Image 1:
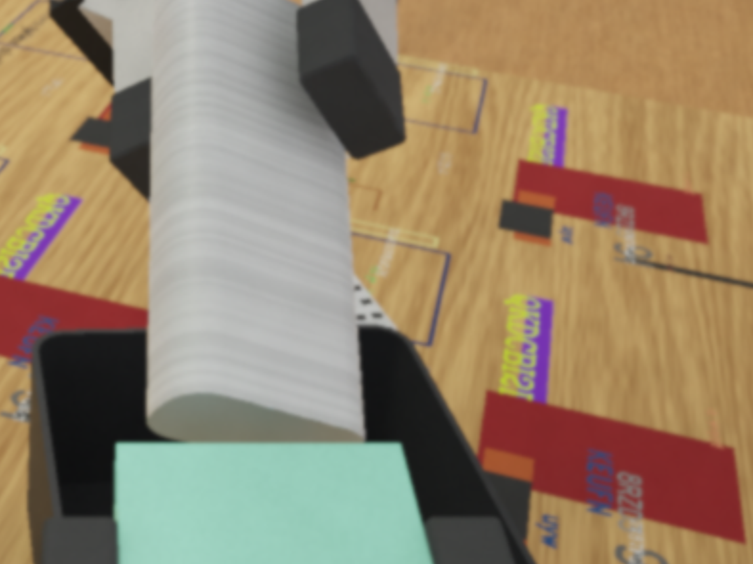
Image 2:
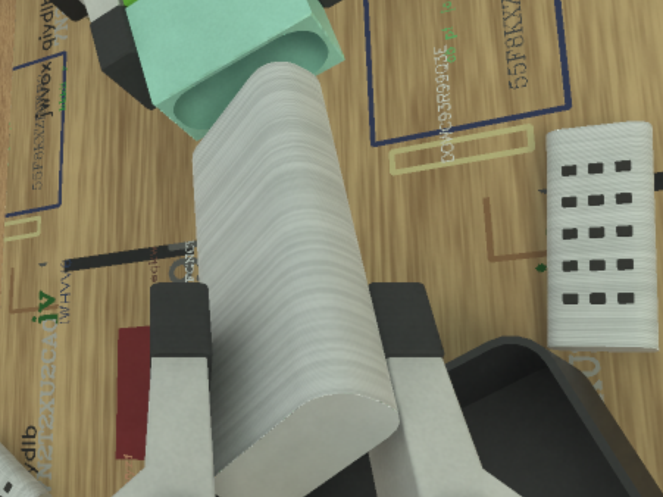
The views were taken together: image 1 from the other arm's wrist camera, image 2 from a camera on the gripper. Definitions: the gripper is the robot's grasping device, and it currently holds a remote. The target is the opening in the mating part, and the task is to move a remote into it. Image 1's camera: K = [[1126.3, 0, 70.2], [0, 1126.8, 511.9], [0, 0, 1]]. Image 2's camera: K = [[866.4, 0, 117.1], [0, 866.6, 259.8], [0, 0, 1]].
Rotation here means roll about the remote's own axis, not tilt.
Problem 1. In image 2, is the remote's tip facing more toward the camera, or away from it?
away

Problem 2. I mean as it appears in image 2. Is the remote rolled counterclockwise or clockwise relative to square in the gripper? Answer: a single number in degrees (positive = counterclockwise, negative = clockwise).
-29
